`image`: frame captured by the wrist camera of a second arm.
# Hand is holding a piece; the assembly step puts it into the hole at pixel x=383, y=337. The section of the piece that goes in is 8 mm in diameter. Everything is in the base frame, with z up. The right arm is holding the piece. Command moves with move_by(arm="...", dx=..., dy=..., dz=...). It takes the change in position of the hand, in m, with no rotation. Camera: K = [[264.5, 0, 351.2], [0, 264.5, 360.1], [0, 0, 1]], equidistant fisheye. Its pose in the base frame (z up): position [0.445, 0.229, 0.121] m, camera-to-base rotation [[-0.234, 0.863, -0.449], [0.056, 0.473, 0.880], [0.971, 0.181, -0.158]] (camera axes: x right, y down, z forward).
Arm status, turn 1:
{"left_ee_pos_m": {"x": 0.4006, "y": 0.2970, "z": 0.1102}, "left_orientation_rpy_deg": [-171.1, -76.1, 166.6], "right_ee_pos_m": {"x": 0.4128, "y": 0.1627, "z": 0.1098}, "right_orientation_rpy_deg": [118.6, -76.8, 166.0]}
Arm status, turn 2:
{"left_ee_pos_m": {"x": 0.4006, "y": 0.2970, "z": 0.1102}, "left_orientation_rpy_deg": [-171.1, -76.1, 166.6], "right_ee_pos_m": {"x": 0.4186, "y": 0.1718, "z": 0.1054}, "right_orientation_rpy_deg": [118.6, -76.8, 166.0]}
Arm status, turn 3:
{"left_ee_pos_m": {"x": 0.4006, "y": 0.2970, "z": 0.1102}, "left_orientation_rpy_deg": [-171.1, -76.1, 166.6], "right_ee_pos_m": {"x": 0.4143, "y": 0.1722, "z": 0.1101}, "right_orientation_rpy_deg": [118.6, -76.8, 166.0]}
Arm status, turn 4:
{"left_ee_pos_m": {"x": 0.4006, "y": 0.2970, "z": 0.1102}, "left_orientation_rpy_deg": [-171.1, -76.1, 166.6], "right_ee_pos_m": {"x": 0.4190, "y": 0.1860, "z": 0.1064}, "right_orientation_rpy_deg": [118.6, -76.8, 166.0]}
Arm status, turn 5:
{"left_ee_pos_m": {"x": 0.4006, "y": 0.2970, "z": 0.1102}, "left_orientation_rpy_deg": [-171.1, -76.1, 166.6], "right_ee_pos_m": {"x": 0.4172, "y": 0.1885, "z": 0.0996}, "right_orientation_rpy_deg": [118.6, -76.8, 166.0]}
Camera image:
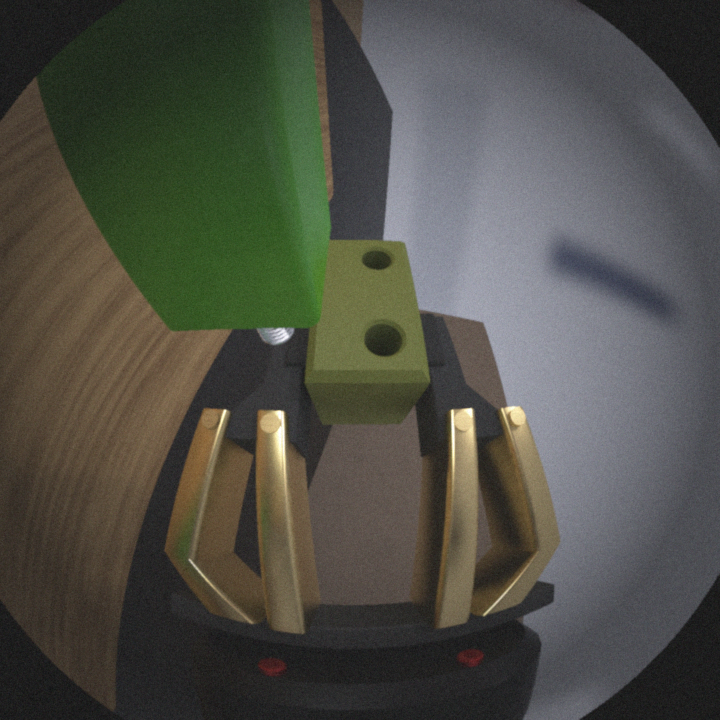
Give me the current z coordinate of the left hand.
0.1102
